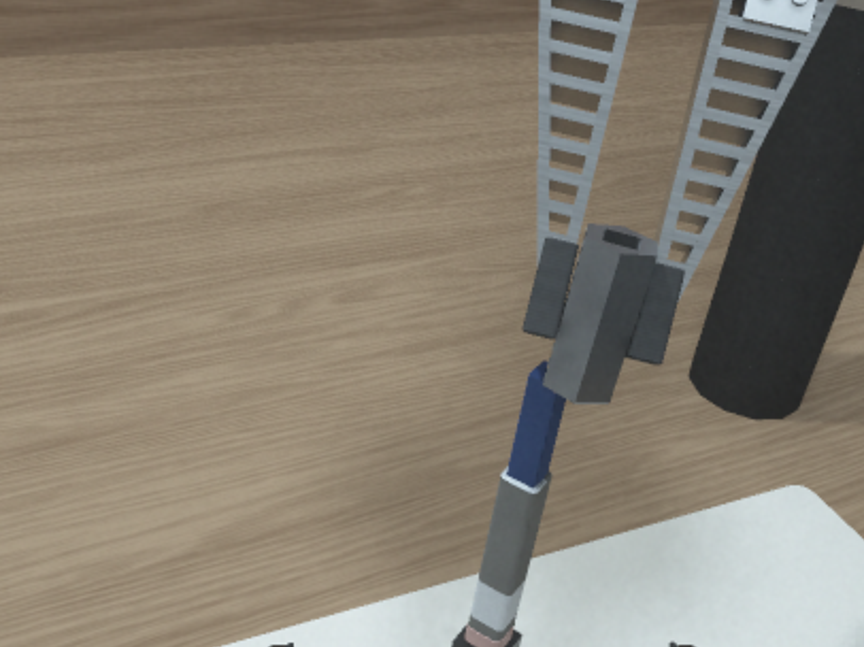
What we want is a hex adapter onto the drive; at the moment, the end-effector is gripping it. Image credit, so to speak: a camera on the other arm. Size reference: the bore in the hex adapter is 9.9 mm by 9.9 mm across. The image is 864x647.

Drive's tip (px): [550, 374]
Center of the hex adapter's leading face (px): [577, 386]
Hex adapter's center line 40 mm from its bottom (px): [618, 252]
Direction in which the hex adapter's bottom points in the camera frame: [-0.21, 0.87, 0.44]
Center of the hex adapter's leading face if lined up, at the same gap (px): [552, 369]
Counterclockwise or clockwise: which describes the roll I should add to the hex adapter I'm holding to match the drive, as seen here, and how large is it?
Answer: Clockwise, 21°.
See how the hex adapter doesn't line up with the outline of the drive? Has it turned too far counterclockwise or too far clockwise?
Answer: counterclockwise
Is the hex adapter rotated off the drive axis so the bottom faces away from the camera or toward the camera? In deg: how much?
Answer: Toward, 8 degrees
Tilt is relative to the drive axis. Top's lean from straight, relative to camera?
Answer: 8° away from the camera.
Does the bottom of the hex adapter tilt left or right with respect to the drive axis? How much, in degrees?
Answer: Left, 2 degrees
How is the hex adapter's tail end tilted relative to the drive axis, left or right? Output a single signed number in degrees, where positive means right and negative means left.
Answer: +2
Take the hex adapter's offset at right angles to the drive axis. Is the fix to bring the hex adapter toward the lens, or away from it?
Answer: Away from the lens, 5.1 mm.
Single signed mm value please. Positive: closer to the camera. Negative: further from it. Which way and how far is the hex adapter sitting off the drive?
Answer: 5.1
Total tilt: 8 degrees
